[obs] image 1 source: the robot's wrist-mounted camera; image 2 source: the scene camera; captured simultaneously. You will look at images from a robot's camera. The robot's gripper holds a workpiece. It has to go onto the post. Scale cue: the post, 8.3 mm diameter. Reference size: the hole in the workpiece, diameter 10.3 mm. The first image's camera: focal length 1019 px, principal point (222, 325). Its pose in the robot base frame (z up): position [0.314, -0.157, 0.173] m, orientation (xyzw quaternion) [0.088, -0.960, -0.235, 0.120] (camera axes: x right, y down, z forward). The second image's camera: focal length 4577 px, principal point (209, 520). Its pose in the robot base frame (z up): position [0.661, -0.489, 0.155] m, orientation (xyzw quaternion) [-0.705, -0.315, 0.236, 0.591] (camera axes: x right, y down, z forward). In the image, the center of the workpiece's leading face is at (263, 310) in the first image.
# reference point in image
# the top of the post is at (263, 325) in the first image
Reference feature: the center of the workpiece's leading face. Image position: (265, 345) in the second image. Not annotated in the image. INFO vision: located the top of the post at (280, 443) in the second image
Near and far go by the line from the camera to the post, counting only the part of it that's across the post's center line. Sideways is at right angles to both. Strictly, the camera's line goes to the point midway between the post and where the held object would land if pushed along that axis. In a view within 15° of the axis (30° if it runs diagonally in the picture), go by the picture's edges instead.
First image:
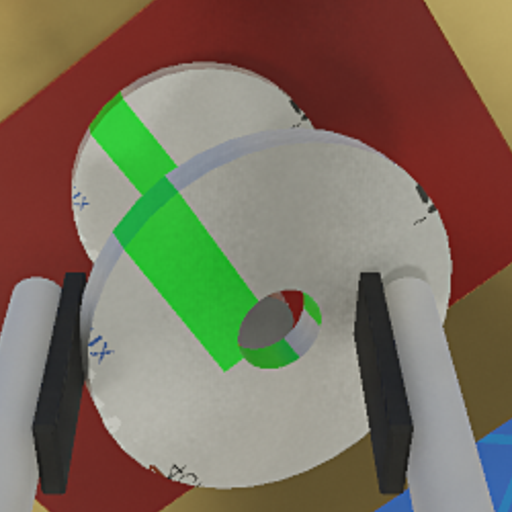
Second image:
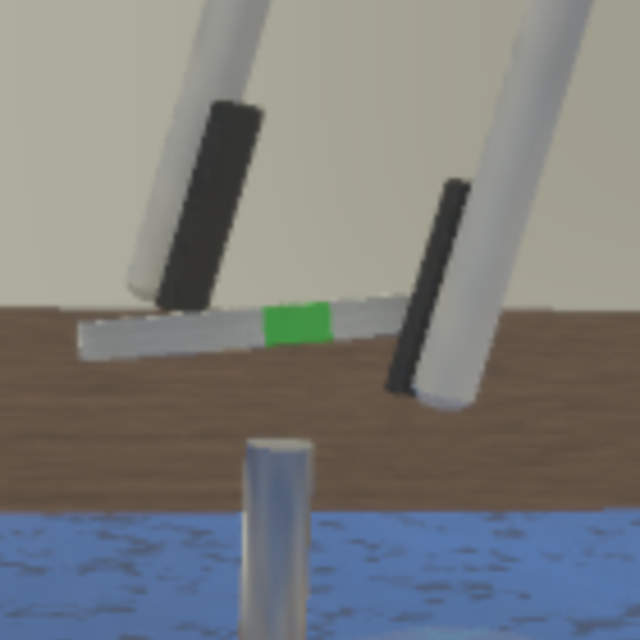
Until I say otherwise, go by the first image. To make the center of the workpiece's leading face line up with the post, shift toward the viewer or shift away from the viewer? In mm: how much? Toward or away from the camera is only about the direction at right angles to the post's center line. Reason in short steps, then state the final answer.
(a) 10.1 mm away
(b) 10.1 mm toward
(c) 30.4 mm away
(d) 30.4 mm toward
The first image: leading end at (263, 310), post at (263, 325)
The second image: leading end at (265, 345), post at (280, 443)
Let g be the gap along the axis, d the offset away from the first image's camera, and s the offset to the right in the first image
s ≈ 0.9 mm
In the first image it looks -1.5 mm out along the axis: 0.52 g + 0.85 d - 0.01 s = -1.5
In the second image it looks 11.7 mm out along the axis: 0.98 g + 0.17 d + 0.03 s = 11.7
Solving: g = 13.7 mm, d = -10.1 mm
Answer: a
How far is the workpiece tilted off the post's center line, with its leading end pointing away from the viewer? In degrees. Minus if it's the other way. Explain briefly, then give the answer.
Leading end at (263, 310)
10 mm back along its center line: (300, 355)
If it were straight, that would be at (284, 353)
The difference has a component of 9.2 px away from the viewer
At about 7.73 px/mm, that's 9.2 / 7.73 = 1.2 mm
Its rear end leans asin(1.2 / 10) = 7° that way, so its leading end points toward the viewer
Answer: -7
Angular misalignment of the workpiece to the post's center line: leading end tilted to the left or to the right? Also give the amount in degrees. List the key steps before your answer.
Leading end at (263, 310)
10 mm back along its center line: (300, 355)
If it were straight, that would be at (284, 353)
The difference has a component of 13.9 px to the right
At about 9.29 px/mm, that's 13.9 / 9.29 = 1.5 mm
Its rear end leans asin(1.5 / 10) = 9° that way, so its leading end points to the left
Answer: 9° left
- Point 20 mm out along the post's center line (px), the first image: (301, 406)
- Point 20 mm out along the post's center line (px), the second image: (287, 281)
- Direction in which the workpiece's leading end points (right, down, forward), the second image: [0.09, 0.99, 0.05]
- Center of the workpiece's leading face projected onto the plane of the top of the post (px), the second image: (260, 457)
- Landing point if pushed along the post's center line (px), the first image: (240, 261)
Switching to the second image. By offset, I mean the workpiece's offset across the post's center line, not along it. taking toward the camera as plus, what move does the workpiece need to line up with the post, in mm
-9.8 mm
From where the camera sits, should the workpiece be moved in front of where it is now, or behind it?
behind
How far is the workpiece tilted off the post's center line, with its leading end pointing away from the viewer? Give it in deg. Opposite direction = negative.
-8
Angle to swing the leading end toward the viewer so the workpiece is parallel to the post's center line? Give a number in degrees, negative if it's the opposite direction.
-8
